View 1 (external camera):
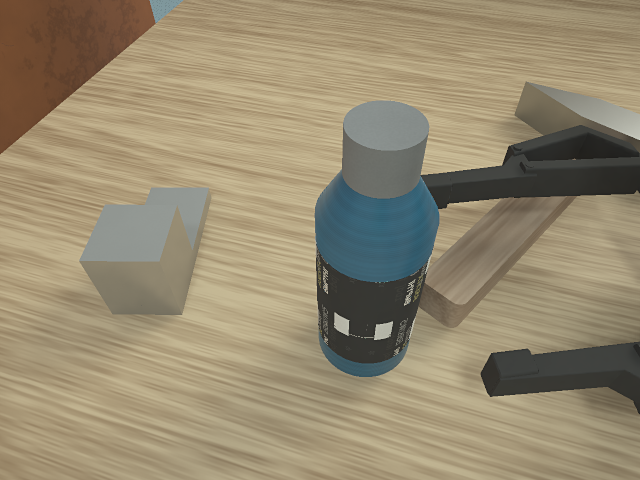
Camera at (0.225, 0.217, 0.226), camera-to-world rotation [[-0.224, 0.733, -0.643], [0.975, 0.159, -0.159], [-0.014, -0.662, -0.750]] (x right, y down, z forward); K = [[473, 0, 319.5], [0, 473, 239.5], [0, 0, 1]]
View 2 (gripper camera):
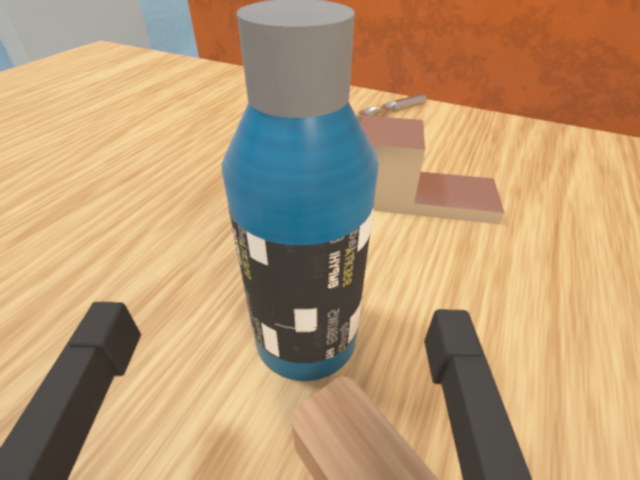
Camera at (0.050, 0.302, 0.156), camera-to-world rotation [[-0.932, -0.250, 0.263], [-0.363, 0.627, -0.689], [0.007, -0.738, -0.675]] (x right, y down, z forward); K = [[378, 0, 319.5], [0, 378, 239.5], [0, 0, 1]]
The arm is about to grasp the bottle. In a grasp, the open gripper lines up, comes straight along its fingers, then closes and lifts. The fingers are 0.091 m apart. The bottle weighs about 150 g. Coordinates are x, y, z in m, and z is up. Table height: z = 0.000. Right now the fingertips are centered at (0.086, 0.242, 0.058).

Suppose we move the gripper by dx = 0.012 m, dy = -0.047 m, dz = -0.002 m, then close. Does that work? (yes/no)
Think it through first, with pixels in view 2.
Open fingertips: (193, 224) and (417, 228)
Their height above the table: 0.056 m
Way in: clear.
The fingers overlap it by 0.038 m from their tips.
Width at the pads: 0.047 m
Once gripped, the pads press on it head-on.
Weight: about 150 g
Center of mass: (303, 245)
The pads can hold that.
Answer: yes
